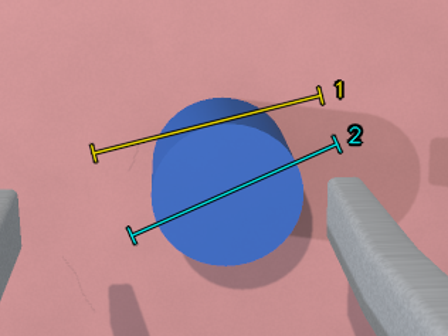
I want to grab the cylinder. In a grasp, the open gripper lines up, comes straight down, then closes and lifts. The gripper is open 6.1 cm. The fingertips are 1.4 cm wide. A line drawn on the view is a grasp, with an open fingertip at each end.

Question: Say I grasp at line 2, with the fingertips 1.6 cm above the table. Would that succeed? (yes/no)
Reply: yes
